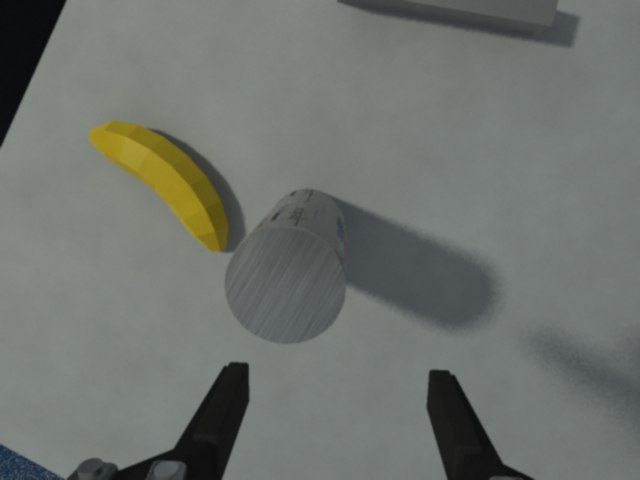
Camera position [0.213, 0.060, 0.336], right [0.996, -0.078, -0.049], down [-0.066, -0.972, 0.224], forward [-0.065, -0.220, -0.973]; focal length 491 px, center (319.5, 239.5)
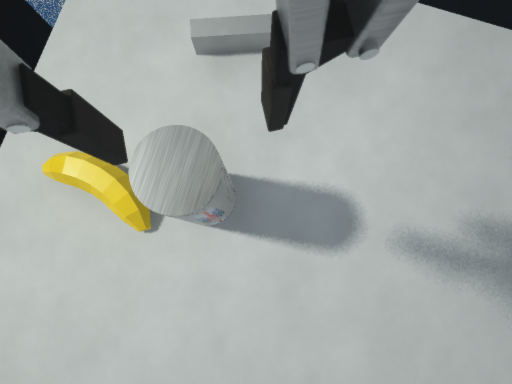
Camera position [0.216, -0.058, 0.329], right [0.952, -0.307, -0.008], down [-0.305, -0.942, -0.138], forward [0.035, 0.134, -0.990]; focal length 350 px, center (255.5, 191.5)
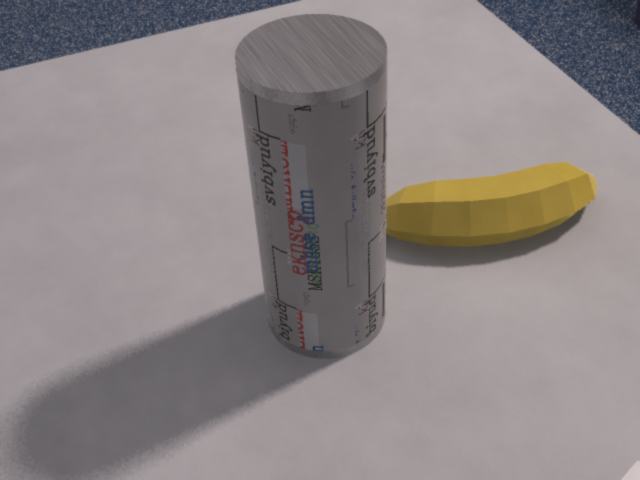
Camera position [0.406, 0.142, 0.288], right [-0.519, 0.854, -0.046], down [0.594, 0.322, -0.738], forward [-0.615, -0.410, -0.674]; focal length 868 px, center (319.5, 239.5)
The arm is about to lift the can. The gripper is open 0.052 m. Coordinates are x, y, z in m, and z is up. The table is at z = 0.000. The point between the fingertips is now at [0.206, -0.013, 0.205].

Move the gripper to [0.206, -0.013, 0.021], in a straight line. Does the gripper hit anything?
Yes.
